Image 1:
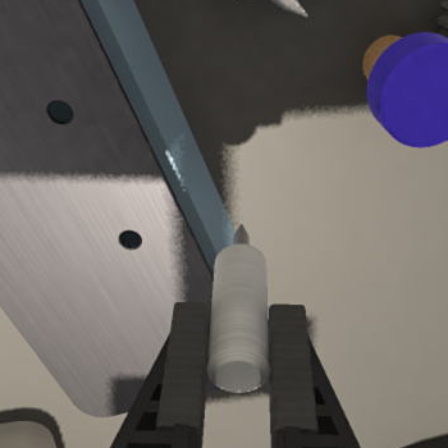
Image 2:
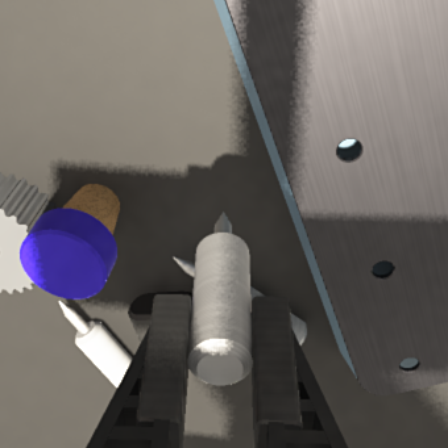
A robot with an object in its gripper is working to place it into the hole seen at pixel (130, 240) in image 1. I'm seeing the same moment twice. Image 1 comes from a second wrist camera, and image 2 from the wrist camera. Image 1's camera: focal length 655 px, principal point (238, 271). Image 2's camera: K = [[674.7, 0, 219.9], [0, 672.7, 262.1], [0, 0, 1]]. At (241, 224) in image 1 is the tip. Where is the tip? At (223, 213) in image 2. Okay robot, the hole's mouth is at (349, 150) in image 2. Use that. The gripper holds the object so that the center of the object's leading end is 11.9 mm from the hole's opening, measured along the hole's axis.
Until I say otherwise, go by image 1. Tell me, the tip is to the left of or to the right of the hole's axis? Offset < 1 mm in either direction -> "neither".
Right
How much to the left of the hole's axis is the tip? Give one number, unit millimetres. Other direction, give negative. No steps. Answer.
-32
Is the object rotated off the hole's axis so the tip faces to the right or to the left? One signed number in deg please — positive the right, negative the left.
0.0
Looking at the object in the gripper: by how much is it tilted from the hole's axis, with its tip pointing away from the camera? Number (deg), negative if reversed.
0.0
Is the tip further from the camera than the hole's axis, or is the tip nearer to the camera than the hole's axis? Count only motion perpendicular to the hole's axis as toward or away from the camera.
Nearer
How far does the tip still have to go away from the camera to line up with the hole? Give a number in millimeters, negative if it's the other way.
+19
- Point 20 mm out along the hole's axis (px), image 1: (119, 278)
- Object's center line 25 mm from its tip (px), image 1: (240, 277)
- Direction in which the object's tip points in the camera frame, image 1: [0.02, -0.59, 0.80]
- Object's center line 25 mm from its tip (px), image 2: (222, 267)
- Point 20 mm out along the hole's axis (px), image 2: (360, 186)
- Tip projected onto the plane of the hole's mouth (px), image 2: (224, 191)
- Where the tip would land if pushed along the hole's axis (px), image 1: (241, 203)
